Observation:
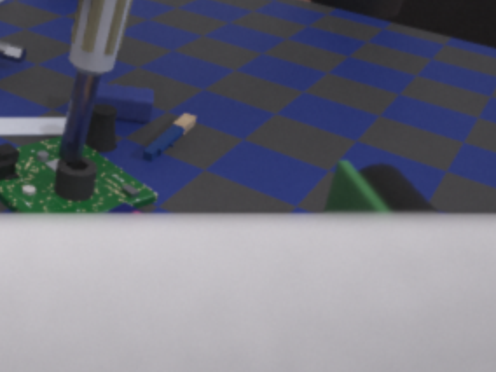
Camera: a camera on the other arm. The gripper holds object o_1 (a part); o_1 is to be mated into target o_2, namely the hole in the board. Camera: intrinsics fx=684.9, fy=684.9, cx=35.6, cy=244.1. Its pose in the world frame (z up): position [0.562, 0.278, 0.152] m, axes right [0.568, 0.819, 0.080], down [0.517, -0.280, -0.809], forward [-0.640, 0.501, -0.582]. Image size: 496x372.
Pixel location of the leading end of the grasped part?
[69, 158]
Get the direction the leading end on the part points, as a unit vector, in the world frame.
[-0.08, -0.05, -1.00]
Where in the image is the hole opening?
[77, 164]
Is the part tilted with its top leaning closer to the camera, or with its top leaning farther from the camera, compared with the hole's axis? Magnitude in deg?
closer, 2°
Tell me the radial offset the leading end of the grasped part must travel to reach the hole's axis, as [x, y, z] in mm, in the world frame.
[5.2, 0.2, 0.0]
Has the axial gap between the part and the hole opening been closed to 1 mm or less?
yes
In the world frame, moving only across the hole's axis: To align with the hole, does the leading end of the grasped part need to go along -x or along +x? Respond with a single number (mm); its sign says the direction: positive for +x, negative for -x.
5.2
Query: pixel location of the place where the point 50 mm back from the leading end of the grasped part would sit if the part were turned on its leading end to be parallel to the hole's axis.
[84, 38]
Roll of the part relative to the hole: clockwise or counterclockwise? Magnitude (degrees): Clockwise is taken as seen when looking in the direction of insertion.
Can't tell exactly from this view: somewhere between 22° clockwise and 13° counterclockwise. I'd look again from closer, or from another side.
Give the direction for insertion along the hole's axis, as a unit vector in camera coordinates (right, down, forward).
[-0.08, 0.81, 0.58]
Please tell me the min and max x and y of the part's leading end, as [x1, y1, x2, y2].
[60, 153, 78, 163]
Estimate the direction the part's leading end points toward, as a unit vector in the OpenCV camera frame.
[-0.16, 0.78, 0.61]
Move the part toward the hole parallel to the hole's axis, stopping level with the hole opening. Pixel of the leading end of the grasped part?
[69, 159]
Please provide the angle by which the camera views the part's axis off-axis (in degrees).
60°
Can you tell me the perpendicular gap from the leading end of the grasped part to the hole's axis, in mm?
5.2 mm
